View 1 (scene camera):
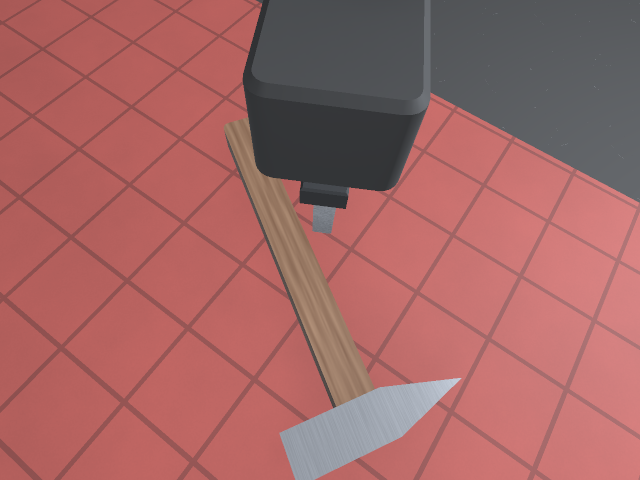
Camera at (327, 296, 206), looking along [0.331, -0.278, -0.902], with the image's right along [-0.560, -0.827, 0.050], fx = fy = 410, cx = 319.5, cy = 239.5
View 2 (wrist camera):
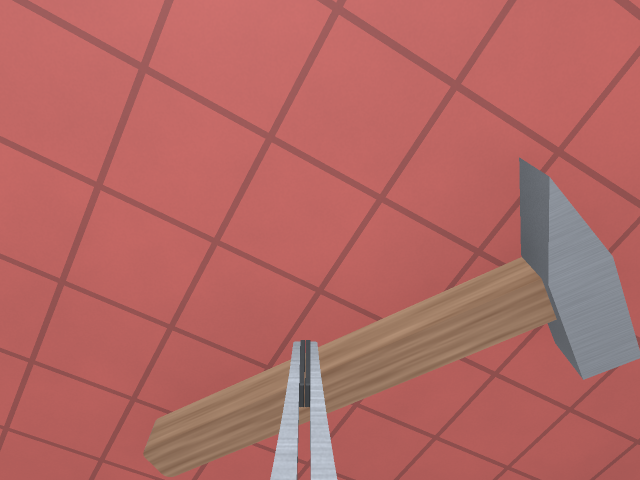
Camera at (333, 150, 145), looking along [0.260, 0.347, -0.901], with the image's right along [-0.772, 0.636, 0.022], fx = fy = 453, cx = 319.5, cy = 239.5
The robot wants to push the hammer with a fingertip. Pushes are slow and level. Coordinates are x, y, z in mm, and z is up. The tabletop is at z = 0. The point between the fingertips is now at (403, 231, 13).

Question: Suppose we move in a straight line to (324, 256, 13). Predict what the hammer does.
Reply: It slides along with almost no turn.
